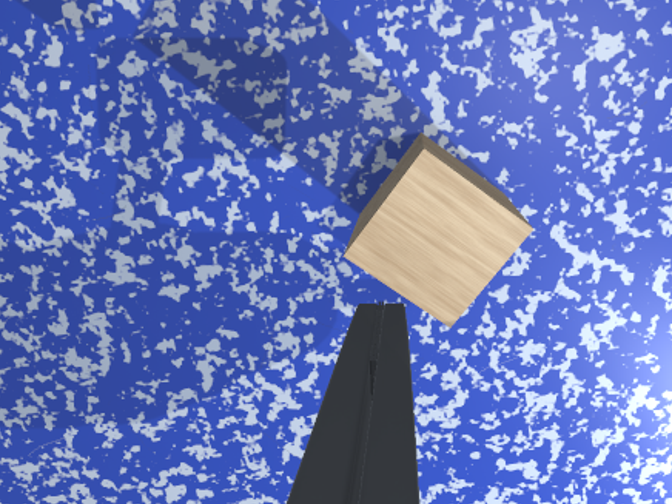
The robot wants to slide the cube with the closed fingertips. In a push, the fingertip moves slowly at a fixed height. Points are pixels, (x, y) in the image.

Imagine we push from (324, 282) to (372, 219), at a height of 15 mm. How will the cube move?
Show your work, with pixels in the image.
In the image, it goes mostly up.
The center of mass is at (434, 220). Projected to the push's height, it's at (433, 214).
The push's line passes left of the center of mass.
Pushing up, left of the center of mass, turns it clockwise.
Answer: It slides, and turns clockwise by about 20° (seen from above).
